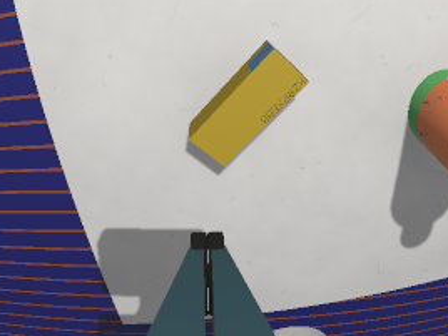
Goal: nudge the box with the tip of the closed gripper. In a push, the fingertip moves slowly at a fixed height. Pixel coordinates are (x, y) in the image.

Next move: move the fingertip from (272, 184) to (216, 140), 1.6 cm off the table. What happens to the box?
It slides, and turns clockwise by about 25° (seen from above).
